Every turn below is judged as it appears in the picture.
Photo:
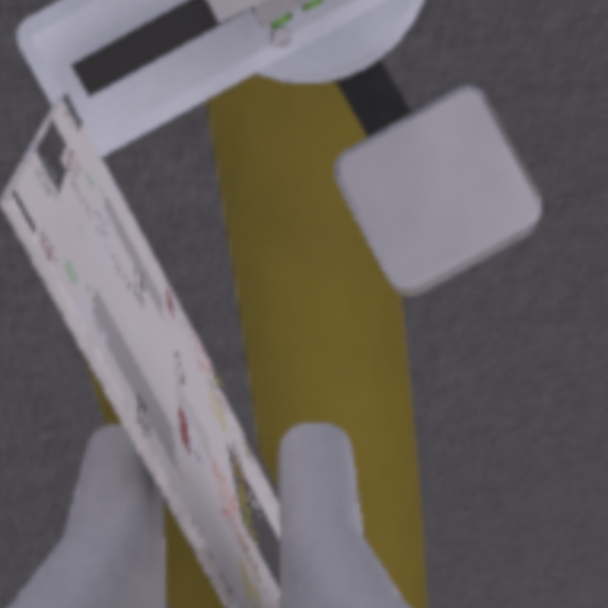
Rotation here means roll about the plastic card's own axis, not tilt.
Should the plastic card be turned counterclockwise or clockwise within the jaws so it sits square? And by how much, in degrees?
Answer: Clockwise, 26°
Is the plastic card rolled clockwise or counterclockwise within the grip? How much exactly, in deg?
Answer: Counterclockwise, 26°
